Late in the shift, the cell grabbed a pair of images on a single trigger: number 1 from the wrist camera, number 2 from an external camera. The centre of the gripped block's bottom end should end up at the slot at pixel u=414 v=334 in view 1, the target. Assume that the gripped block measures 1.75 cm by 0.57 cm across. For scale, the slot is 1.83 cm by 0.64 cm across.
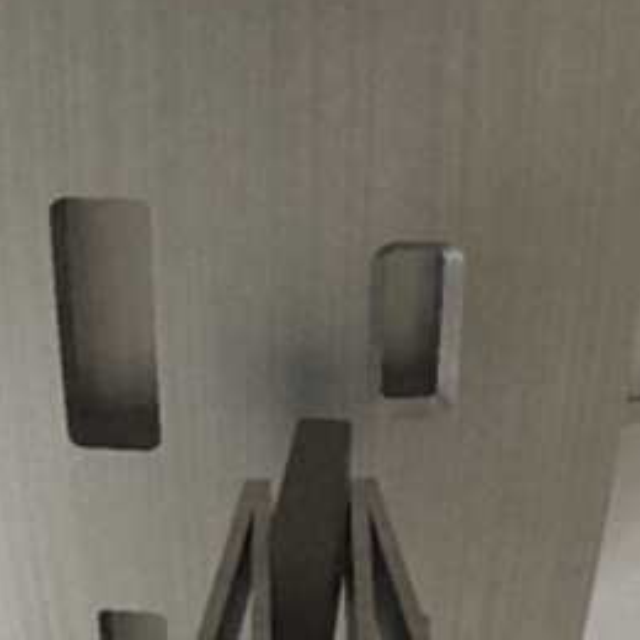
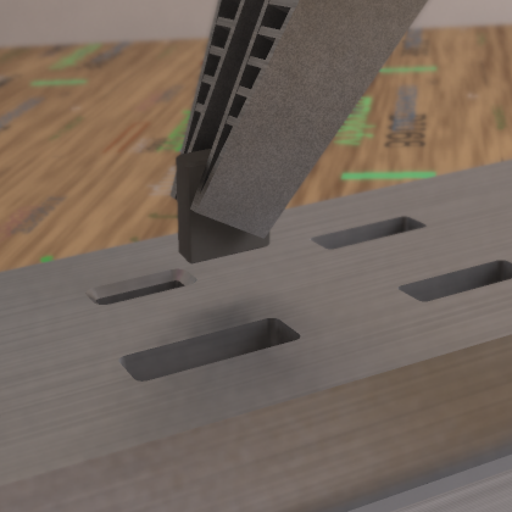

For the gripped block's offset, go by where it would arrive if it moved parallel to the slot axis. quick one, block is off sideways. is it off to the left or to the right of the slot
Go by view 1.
to the left
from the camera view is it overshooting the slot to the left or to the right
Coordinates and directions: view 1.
to the left
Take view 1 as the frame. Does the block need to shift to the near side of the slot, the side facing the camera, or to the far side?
near
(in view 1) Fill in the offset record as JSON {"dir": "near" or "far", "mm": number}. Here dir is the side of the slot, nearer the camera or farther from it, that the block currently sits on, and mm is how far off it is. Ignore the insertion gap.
{"dir": "far", "mm": 12.7}
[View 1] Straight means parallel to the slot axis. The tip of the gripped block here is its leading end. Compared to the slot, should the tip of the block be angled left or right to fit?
Left.
